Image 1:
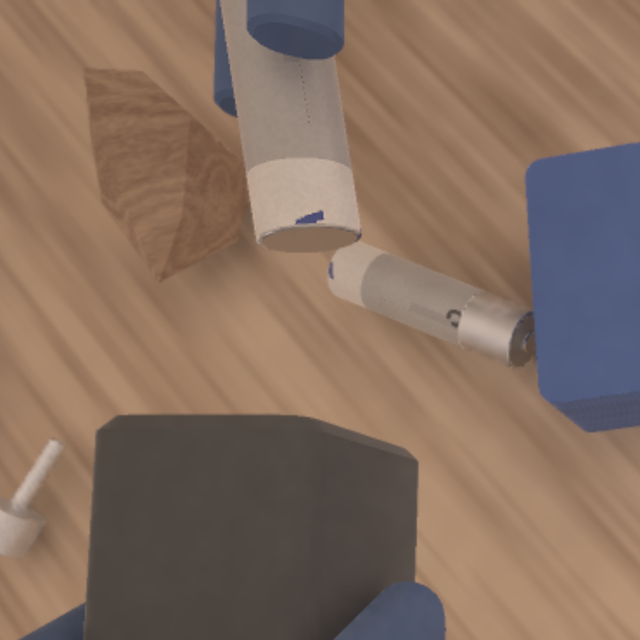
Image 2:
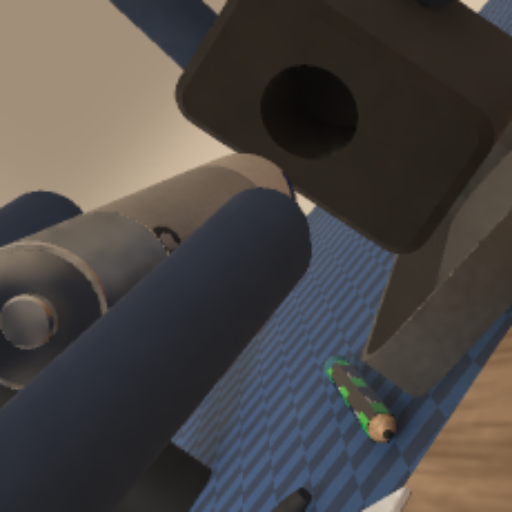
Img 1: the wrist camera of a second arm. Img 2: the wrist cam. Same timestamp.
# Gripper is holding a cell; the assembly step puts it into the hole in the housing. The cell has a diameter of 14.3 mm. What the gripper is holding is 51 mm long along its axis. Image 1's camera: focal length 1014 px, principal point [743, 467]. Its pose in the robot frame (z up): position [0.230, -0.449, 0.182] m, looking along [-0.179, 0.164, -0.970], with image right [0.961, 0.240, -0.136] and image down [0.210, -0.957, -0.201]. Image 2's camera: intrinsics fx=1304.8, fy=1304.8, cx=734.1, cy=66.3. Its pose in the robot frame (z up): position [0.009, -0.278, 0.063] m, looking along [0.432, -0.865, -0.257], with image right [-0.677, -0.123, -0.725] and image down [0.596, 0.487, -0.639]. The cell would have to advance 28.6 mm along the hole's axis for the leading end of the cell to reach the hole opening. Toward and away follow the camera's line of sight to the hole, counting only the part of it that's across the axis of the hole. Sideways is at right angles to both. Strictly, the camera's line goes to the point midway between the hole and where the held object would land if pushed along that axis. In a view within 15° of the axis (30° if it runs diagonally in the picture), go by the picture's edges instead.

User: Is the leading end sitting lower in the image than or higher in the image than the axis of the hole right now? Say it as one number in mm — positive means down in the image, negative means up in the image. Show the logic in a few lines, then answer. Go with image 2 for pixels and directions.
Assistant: Leading end at [244, 207], hole at [309, 112]
Gap along the axis ≈ 28.6 mm
Pushed straight in, it lands at [321, 136]
Its miss has a component of 24.3 px down in the image
Scale that way ≈ 6.35 px/mm
Offset = 24.3 / 6.35 = 3.8 mm
So: 3.8
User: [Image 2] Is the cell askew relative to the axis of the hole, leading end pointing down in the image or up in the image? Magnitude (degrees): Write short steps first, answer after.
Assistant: Leading end at [244, 207]
50 mm back along its center line: [32, 318]
If it were straight, that would be at [25, 406]
The difference has a component of 84.9 px up in the image
At about 9.92 px/mm, that's 84.9 / 9.92 = 8.6 mm
Its back end leans asin(8.6 / 50) = 10° that way, so its leading end points down in the image
So: 10° down
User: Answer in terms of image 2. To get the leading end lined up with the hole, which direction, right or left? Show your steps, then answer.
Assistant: Leading end at [244, 207], hole at [309, 112]
Gap along the axis ≈ 28.6 mm
Pushed straight in, it lands at [321, 136]
Its miss has a component of 10.4 px right
Scale that way ≈ 6.55 px/mm
Offset = 10.4 / 6.55 = 1.6 mm
So: Left
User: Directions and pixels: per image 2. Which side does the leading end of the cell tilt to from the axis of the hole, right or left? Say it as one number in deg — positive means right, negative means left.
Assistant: -2
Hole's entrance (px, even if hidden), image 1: [275, 432]
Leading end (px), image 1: [310, 240]
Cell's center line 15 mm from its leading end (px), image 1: [294, 139]
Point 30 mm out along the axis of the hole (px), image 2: [224, 183]
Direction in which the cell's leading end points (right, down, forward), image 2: [0.01, -0.10, 1.00]
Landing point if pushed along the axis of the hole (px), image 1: [302, 435]
